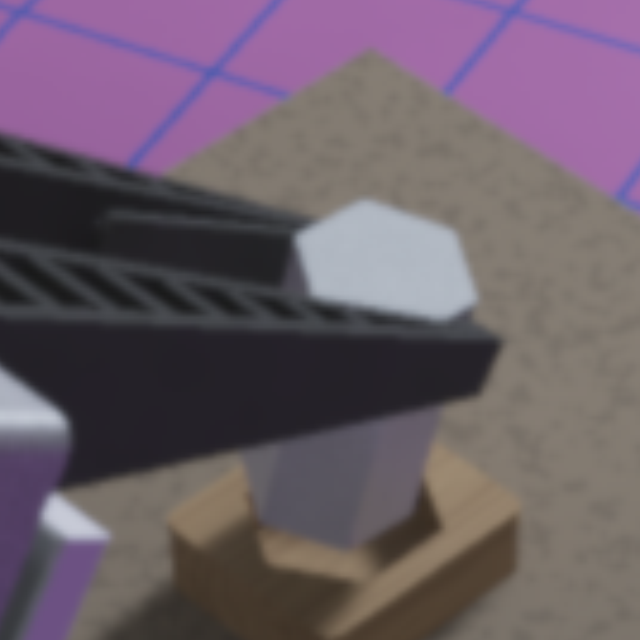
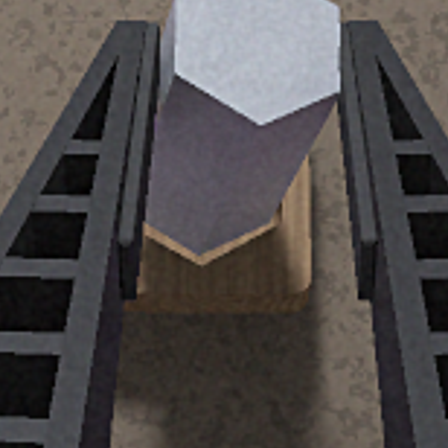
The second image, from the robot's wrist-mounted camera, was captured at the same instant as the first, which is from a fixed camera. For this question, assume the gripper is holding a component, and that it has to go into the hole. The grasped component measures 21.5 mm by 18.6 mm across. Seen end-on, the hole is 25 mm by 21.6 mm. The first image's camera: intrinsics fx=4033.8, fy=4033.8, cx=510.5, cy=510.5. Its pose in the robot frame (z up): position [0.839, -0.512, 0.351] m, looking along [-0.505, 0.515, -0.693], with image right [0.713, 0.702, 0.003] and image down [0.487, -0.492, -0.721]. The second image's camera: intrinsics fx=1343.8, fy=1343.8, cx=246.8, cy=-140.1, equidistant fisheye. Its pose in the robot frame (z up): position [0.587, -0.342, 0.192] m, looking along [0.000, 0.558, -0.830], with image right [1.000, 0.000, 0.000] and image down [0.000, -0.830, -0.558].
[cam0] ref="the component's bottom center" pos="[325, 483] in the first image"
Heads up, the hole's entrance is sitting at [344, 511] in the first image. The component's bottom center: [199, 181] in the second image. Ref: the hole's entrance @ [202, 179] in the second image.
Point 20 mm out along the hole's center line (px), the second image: [197, 123]
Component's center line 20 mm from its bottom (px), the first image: [357, 369]
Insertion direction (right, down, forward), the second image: [0.00, 0.56, 0.83]
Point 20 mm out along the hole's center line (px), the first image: [339, 387]
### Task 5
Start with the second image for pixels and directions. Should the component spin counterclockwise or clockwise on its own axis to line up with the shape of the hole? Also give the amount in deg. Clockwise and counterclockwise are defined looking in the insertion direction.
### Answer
0.0°
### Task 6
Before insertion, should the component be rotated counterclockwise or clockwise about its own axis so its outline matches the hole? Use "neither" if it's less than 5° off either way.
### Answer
neither
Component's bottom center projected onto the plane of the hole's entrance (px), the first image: [326, 521]
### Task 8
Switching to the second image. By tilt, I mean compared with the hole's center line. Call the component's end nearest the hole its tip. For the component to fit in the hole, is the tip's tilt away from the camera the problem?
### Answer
No
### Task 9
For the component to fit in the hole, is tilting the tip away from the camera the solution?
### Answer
Yes
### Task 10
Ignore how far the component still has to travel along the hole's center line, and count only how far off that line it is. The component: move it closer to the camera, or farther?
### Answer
Farther
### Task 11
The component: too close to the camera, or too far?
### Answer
Too close
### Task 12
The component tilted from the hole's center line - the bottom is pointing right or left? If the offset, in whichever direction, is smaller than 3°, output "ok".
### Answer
Left
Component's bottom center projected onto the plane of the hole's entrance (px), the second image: [200, 197]
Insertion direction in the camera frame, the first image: [0.00, 0.72, 0.69]
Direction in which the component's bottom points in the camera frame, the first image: [-0.22, 0.65, 0.73]
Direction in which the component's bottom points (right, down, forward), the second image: [-0.21, 0.62, 0.75]
